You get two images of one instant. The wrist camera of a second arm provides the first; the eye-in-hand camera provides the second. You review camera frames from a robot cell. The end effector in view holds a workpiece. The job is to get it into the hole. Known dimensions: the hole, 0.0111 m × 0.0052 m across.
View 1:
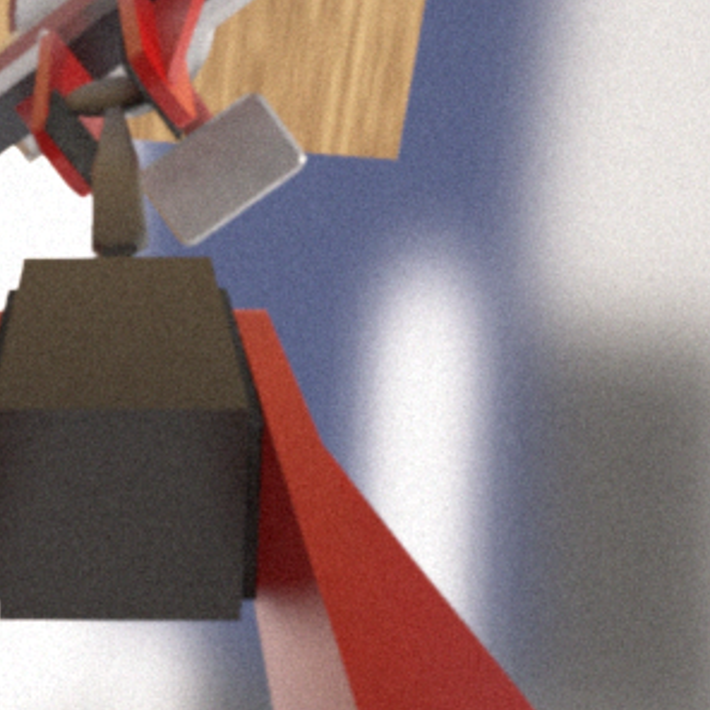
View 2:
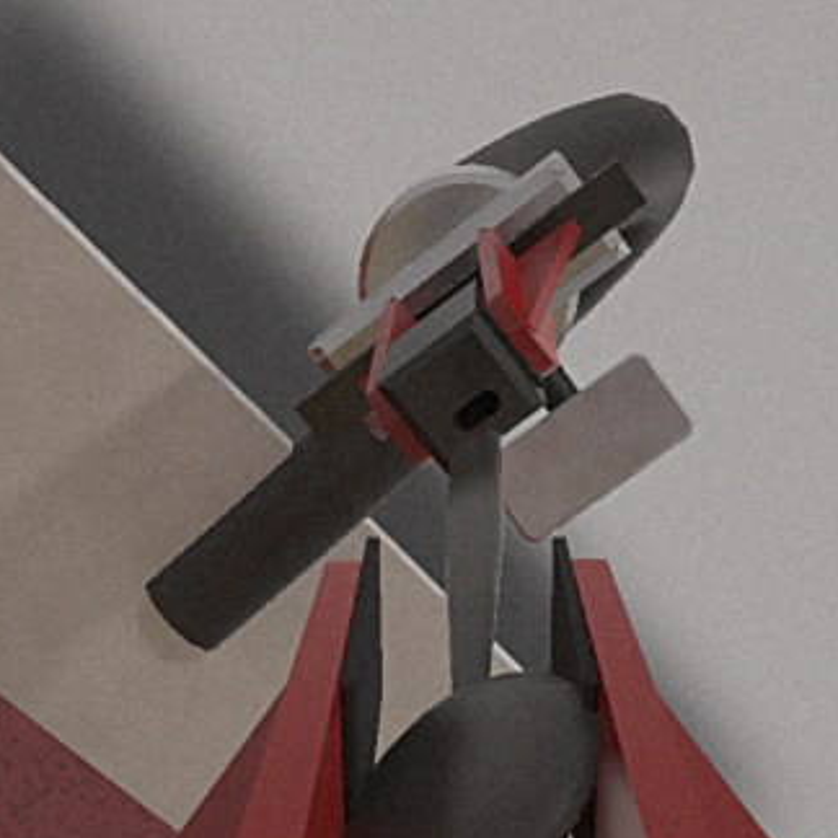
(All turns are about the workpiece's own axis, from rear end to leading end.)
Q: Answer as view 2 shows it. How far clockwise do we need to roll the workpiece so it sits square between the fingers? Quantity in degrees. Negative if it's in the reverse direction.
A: 28
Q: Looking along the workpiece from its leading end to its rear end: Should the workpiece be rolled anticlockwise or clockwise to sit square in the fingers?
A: Anticlockwise
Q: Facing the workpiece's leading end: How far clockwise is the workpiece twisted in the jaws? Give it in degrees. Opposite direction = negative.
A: 28
